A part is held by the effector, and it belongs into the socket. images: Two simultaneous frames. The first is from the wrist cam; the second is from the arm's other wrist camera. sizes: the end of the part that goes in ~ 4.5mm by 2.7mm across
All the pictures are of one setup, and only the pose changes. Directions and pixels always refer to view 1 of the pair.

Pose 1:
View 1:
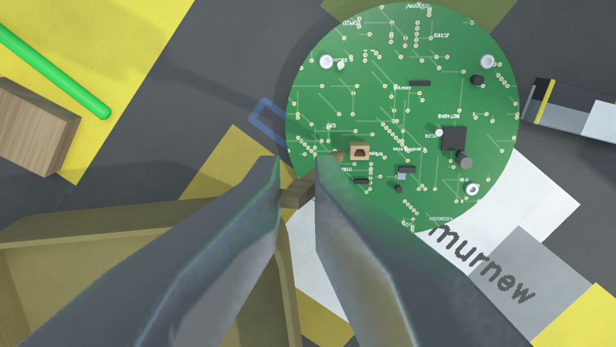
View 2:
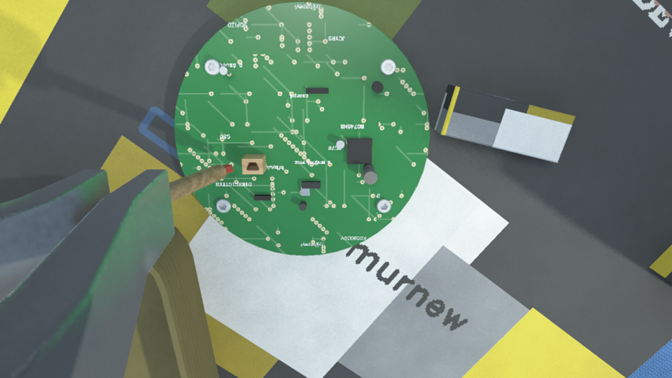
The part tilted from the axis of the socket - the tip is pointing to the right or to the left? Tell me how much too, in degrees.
right, 16°
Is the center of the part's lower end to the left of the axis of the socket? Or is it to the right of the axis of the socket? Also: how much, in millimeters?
left, 9.1 mm
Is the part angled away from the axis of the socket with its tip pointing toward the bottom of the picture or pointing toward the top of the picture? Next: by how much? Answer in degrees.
down, 1°
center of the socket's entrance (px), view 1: (359, 152)
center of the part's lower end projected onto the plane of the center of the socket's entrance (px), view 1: (338, 153)
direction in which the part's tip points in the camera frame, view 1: [0.28, -0.27, 0.92]

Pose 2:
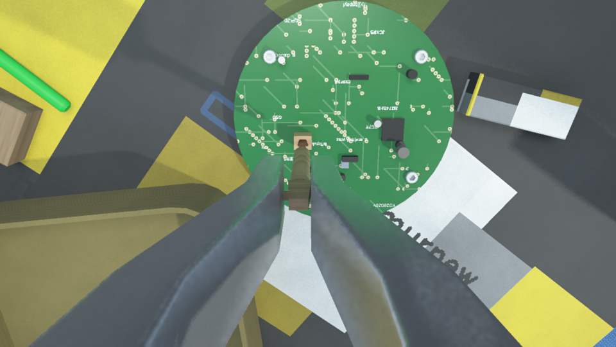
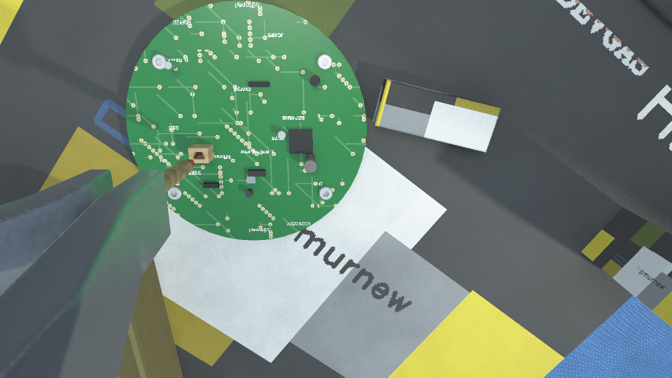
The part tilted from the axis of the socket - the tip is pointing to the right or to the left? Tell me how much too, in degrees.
0°
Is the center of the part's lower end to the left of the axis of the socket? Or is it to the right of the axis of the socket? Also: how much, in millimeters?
0.0 mm
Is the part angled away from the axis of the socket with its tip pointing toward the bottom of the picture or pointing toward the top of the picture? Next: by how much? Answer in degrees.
0°
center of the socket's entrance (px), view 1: (302, 142)
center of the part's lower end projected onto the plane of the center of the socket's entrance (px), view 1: (302, 142)
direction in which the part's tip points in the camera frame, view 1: [0.00, -0.31, 0.95]
